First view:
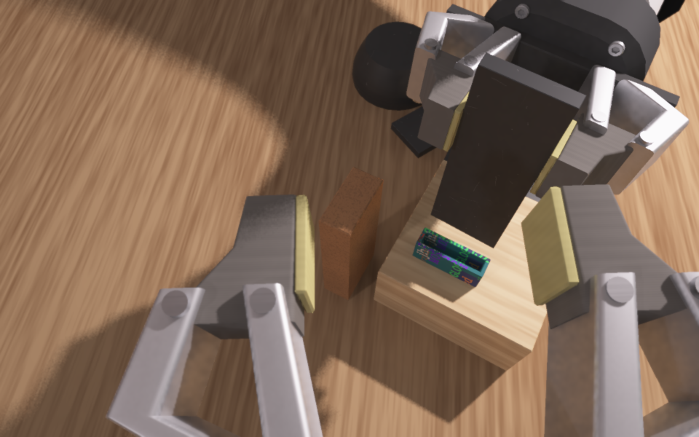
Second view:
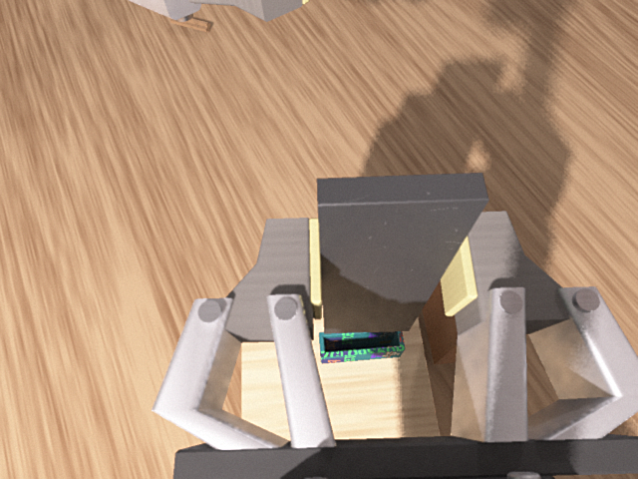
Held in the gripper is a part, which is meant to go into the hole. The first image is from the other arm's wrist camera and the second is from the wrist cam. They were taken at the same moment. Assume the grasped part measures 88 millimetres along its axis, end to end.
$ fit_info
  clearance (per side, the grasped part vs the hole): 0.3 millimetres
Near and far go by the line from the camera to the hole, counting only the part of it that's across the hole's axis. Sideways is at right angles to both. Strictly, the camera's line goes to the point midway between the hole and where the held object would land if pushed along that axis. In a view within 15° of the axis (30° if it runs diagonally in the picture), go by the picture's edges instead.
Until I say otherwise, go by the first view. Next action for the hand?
Roll the part 3° anticlockwise, as seen from its upper end. Then push it straight in.
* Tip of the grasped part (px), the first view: (464, 226)
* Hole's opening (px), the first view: (453, 251)
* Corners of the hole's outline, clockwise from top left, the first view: (426, 231), (485, 260), (480, 271), (420, 242)
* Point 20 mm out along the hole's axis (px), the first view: (461, 232)
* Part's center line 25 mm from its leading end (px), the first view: (478, 196)
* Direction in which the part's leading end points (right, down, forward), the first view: [-0.01, 0.48, 0.88]
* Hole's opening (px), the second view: (361, 341)
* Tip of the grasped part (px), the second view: (365, 324)
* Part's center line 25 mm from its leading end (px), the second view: (371, 301)
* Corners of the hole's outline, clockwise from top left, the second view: (323, 336), (397, 330), (399, 345), (324, 352)
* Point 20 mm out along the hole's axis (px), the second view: (364, 327)
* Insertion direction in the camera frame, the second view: [0.02, 0.45, 0.89]
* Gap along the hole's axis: 25 mm
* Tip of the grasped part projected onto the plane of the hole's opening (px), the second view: (361, 341)
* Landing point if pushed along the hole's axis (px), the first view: (453, 251)
